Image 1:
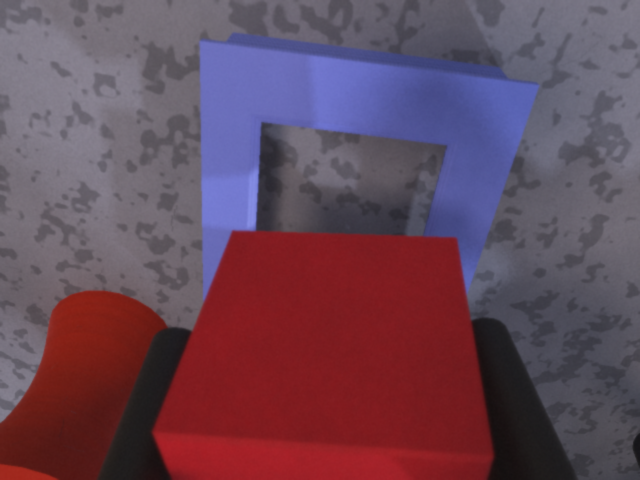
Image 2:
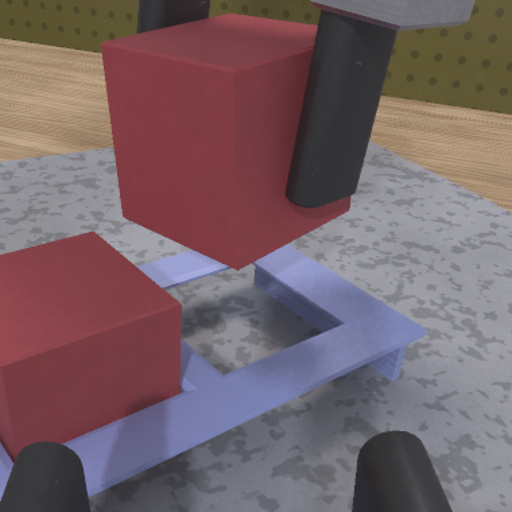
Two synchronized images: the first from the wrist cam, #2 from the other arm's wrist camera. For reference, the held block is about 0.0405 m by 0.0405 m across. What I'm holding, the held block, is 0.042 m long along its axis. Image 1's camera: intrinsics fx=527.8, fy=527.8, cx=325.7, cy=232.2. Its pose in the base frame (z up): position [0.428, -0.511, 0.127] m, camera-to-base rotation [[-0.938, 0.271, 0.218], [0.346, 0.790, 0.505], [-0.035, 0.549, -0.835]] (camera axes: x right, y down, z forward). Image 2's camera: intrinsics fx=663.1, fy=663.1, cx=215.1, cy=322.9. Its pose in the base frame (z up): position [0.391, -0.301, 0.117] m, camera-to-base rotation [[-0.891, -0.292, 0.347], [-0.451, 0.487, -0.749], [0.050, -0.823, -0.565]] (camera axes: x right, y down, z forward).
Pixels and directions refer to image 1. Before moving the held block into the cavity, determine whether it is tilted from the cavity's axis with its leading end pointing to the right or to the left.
right
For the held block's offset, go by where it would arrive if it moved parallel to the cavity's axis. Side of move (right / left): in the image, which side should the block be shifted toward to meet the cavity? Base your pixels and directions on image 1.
Left
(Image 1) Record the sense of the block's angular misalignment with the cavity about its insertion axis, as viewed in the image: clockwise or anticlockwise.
anticlockwise
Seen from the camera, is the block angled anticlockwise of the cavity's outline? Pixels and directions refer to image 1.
Yes
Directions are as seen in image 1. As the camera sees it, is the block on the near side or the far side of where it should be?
the far side
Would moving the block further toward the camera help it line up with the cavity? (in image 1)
Yes
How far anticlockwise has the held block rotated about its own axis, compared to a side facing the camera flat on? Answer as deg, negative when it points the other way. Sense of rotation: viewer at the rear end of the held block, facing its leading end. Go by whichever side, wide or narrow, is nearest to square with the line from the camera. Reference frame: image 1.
5
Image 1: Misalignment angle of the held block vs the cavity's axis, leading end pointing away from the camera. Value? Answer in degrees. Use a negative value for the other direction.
-4
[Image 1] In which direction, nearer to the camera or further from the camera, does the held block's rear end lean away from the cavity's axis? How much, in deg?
4° further
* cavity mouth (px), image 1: (342, 215)
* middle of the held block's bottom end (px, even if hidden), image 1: (343, 311)
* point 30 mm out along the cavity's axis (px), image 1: (340, 294)
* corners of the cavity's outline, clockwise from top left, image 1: (260, 123), (448, 147), (409, 291), (252, 273)
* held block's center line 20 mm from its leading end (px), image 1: (336, 393)
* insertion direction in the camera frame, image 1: [0.04, -0.55, 0.83]
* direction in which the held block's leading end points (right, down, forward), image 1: [0.09, -0.60, 0.79]
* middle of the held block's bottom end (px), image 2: (235, 215)
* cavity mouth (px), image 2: (238, 307)
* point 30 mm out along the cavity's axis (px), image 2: (246, 209)
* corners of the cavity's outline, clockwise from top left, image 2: (134, 293), (250, 256), (345, 320), (223, 372)
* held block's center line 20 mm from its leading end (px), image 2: (233, 138)
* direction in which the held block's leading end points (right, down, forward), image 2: [0.04, 0.82, 0.57]
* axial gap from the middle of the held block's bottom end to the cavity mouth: 0.0298 m
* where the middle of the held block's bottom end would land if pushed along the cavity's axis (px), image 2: (228, 313)
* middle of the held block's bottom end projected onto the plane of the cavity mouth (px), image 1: (344, 231)
